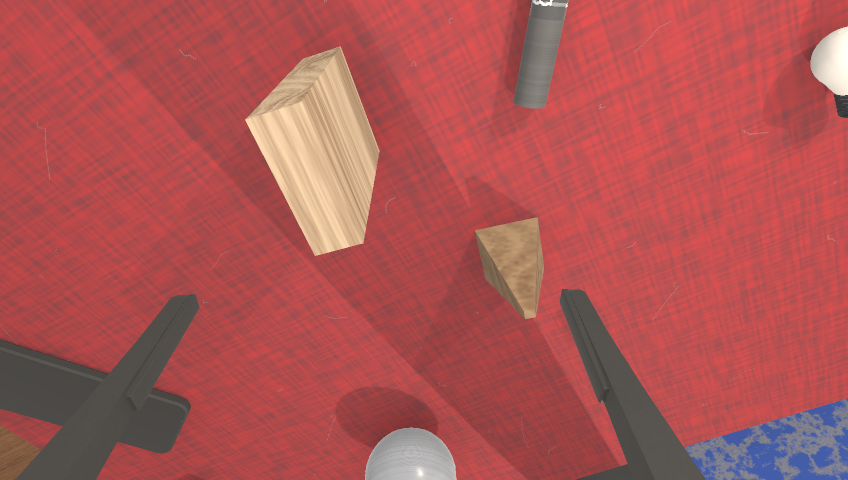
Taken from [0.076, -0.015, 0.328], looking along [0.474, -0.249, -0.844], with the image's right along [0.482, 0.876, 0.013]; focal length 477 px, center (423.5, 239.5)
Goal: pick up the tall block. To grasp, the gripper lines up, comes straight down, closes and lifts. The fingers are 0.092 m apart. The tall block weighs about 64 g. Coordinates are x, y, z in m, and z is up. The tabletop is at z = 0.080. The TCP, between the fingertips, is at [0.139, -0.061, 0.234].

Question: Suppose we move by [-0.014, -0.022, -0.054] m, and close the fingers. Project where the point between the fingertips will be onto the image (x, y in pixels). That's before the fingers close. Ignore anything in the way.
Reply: [315, 194]

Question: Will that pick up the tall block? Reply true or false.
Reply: false

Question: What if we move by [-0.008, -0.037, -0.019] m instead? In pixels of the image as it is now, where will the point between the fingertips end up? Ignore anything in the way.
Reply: [263, 286]

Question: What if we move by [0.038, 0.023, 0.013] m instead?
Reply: [531, 396]
